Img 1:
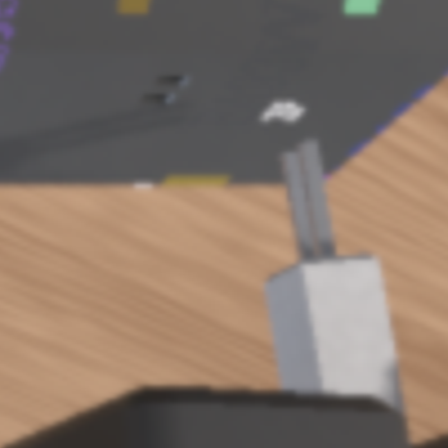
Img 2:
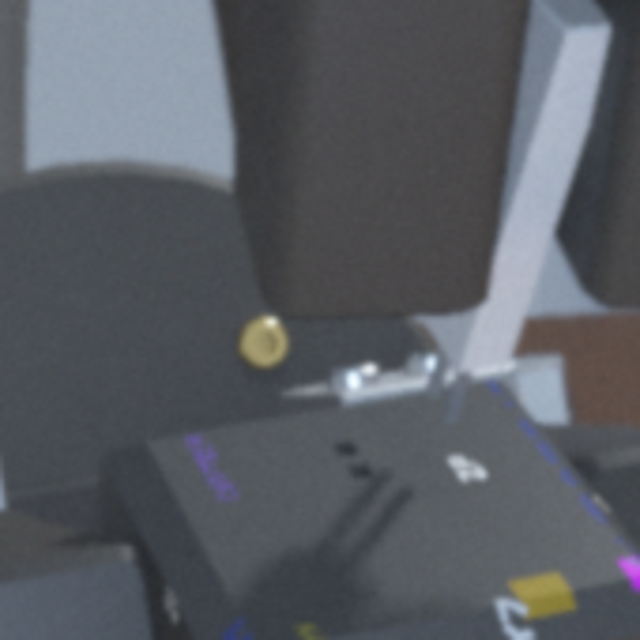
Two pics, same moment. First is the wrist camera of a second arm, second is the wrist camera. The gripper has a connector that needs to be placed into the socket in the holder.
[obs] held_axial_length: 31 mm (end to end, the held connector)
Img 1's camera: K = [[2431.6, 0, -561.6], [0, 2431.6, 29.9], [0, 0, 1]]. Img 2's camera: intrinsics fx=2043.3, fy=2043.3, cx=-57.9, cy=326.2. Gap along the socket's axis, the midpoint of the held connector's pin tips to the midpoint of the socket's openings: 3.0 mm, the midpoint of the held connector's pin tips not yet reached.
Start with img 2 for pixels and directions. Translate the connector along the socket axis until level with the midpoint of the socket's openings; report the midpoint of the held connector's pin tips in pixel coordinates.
(435,442)
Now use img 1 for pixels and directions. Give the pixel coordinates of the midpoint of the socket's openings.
(163,91)
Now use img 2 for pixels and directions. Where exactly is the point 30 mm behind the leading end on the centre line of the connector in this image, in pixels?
(561,23)
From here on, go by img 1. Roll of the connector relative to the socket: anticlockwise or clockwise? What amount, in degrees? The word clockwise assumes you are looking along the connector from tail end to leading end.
Anticlockwise, 2 degrees
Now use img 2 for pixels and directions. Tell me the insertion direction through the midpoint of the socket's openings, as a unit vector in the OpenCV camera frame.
[0.03, 0.82, 0.57]
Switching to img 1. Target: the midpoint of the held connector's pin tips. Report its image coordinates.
(298,148)
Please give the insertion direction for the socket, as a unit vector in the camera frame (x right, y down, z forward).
[0.00, -0.94, 0.35]
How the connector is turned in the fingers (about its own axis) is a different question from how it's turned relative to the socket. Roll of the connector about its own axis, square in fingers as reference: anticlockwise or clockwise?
Anticlockwise
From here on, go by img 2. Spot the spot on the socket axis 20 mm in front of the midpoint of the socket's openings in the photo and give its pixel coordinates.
(379,206)
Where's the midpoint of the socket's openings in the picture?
(352,459)
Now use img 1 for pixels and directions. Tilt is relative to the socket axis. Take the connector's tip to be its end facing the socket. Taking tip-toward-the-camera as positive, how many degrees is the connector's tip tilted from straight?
8 degrees
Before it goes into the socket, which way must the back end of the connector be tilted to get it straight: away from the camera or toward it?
The back end must be tilted 8° toward the camera.
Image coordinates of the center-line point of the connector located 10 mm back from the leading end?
(334,354)
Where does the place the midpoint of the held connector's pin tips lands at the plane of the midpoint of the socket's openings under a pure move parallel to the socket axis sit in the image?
(290,89)
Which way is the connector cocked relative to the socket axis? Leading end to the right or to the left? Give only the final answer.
Left
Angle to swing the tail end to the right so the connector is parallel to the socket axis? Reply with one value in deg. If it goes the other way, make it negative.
-2
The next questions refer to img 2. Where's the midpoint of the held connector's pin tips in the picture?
(440,406)
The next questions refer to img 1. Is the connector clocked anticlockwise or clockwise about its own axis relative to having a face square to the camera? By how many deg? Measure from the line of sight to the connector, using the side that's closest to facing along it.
Can't tell exactly from this view: somewhere between 29 degrees clockwise and 0 degrees. I'd look again from closer, or from another side.
